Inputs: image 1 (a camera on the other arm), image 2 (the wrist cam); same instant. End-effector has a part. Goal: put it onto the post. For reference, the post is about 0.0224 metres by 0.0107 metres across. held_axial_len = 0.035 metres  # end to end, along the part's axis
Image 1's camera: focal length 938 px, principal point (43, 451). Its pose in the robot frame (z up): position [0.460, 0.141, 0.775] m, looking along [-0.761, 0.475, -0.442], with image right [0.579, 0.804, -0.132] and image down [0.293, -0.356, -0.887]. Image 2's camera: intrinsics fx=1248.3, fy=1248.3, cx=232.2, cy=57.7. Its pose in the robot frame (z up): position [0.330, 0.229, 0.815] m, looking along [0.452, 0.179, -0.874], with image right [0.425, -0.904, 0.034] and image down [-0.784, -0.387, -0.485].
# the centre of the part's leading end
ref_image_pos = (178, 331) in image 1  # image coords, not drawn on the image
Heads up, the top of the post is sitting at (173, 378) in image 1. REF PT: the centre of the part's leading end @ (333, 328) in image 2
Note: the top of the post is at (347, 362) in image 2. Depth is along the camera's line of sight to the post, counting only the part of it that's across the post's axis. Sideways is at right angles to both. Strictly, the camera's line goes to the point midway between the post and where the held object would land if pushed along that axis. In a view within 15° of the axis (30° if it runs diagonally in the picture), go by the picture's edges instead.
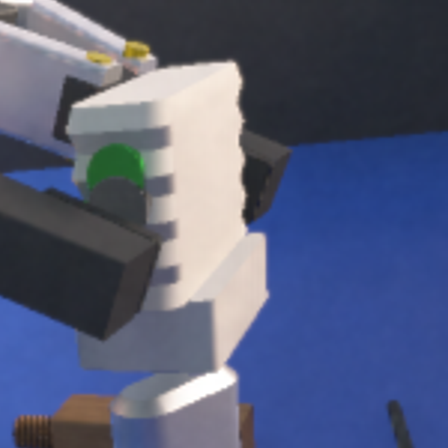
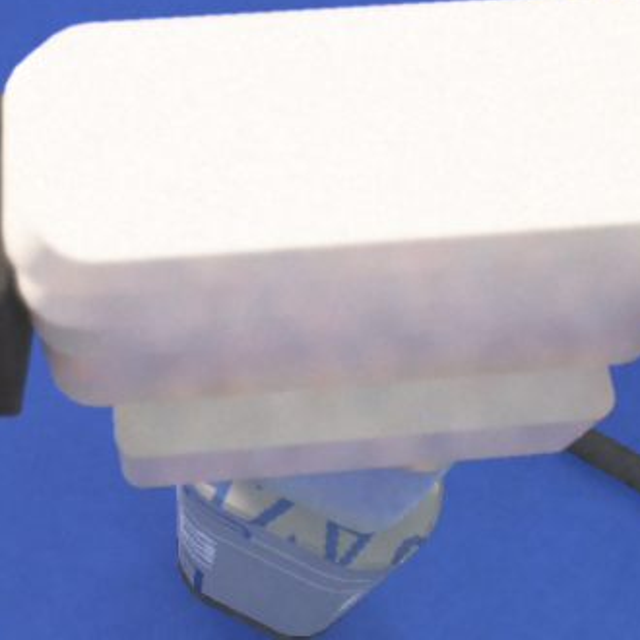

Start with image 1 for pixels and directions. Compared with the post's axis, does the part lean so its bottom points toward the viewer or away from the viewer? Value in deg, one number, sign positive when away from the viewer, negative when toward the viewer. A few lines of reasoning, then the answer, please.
If it were straight, the part would be seen about 70° from end-on
It's seen about 70° from end-on
Its rear end leans 70 - 70 = 0°
=> 0
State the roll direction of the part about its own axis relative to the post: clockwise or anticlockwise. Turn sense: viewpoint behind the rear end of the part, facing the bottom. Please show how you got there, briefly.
Across its bottom, its midline runs from (115, 330) to (245, 333)
Matched to the post, that would run from (133, 319) to (227, 345)
So it's rolled about 30° anticlockwise
=> Anticlockwise
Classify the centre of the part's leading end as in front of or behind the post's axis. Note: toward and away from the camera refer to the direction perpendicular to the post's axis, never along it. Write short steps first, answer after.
Image 1: bottom at (178, 331), post at (173, 378)
Image 2: bottom at (333, 328), post at (347, 362)
Let g be the gap along the axis, d the offset away from image 1's camera, and s the offset to the right in image 1
s ≈ 1.3 mm
In image 1 it looks 6.8 mm out along the axis: 0.92 g + 0.39 d = 6.8
In image 2 it looks 1.8 mm out along the axis: 0.29 g - 0.71 d + 0.64 s = 1.8
Solving: g = 6.8 mm, d = 1.4 mm
=> Behind
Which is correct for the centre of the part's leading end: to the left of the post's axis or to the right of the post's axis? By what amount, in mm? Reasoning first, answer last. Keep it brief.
Bottom at (178, 331), post at (173, 378)
Gap along the axis ≈ 6.8 mm
Pushed straight on, it lands at (181, 373)
Its miss has a component of 8.6 px to the right
Scale that way ≈ 6.59 px/mm
Offset = 8.6 / 6.59 = 1.3 mm
=> Right, 1.3 mm
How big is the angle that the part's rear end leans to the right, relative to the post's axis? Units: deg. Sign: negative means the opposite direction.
0
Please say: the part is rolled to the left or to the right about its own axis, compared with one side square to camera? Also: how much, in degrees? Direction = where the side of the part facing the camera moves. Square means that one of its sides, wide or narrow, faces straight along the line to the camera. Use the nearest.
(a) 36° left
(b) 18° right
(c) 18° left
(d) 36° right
c
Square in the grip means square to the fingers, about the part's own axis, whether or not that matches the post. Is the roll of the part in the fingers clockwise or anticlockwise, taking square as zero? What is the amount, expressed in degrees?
Anticlockwise, 6°
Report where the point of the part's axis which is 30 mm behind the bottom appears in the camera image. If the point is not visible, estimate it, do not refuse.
(163, 124)
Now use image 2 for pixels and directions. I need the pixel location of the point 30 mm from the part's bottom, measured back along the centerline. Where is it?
(392, 161)
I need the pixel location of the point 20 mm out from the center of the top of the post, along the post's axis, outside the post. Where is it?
(383, 278)
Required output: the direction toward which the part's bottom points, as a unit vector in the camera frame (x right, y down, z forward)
[-0.03, 0.48, 0.87]
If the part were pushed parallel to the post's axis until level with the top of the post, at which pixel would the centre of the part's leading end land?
(324, 354)
